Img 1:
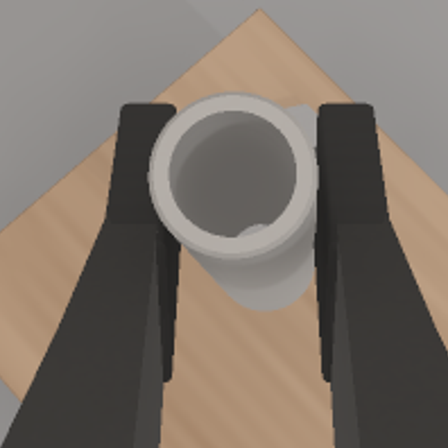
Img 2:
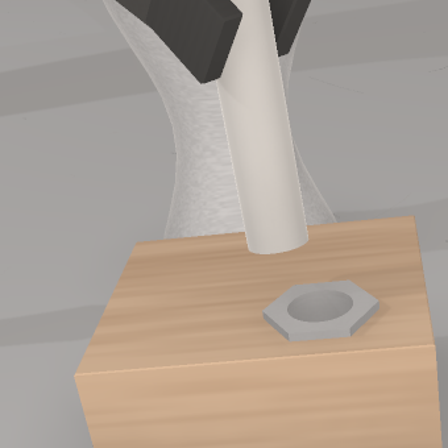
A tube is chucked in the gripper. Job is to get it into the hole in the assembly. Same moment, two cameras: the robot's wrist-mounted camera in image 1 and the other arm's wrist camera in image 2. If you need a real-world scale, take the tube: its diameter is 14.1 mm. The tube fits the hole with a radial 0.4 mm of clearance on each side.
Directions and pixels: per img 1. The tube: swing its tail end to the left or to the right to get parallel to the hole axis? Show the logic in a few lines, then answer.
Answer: Leading end at (265, 261)
50 mm back along its center line: (247, 214)
If it were straight, that would be at (271, 163)
The difference has a component of 23.5 px to the left
At about 9.73 px/mm, that's 23.5 / 9.73 = 2.4 mm
Its tail end leans asin(2.4 / 50) = 3° that way, so its leading end points to the right
So: Right
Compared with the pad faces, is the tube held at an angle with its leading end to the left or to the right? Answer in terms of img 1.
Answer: Right
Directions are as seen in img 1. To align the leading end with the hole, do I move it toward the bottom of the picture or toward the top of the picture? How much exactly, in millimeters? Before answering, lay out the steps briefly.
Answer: Leading end at (265, 261), hole at (282, 181)
Gap along the axis ≈ 10.7 mm
Pushed straight in, it lands at (264, 275)
Its miss has a component of 94.2 px toward the bottom of the picture
Scale that way ≈ 6.49 px/mm
Offset = 94.2 / 6.49 = 14.5 mm
So: Up, 14.5 mm
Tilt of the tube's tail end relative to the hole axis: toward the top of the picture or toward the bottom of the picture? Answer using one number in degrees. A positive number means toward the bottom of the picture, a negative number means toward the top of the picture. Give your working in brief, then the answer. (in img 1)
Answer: Leading end at (265, 261)
50 mm back along its center line: (247, 214)
If it were straight, that would be at (271, 163)
The difference has a component of 50.0 px toward the bottom of the picture
At about 9.41 px/mm, that's 50.0 / 9.41 = 5.3 mm
Its tail end leans asin(5.3 / 50) = 6° that way, so its leading end points toward the top of the picture
So: 6
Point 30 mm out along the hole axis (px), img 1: (288, 120)
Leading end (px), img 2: (278, 243)
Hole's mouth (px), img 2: (320, 305)
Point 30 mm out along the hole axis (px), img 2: (303, 179)
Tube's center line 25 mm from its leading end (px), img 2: (259, 136)
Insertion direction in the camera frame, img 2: [0.13, 0.88, 0.46]
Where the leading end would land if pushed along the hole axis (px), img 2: (284, 284)
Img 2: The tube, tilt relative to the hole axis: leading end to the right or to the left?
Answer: Right
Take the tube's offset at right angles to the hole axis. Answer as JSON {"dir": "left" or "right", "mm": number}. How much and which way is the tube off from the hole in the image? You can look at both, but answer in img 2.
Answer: {"dir": "left", "mm": 7.4}
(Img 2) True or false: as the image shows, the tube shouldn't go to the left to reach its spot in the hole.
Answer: True
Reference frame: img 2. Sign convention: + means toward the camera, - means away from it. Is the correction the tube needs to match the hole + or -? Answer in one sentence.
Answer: The correction is +.
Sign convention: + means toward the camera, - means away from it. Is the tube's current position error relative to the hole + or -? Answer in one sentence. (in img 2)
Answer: The error is -.
